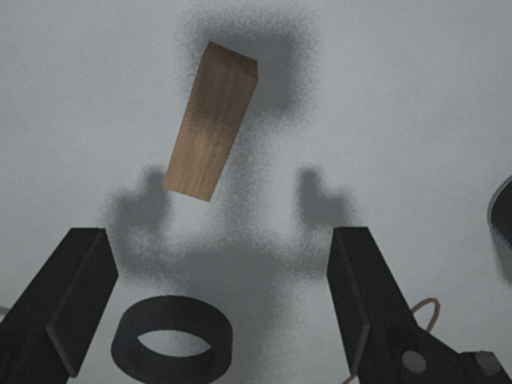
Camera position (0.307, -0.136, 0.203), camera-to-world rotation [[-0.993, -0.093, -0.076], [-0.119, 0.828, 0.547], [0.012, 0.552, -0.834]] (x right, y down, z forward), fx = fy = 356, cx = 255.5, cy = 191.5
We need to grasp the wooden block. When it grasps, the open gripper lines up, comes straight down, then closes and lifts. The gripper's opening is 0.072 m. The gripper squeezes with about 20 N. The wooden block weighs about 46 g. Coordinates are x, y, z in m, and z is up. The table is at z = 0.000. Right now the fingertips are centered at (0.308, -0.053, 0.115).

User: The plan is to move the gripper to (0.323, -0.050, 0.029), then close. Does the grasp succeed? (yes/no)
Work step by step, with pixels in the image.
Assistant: Open fingertips: (136, 142) and (270, 142)
Their height above the table: 0.029 m
Way in: clear.
The fingers overlap it by 0.009 m from their tips.
Width at the pads: 0.037 m
Once gripped, the pads press on it head-on.
Weight: about 46 g
Center of mass: (209, 124), 0.007 m horizontally from the middle of where it's gripped
The pads can hold that.
Answer: yes

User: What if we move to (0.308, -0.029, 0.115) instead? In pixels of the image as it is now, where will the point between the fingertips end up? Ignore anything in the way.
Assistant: (217, 299)

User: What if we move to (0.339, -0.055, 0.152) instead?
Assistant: (80, 342)
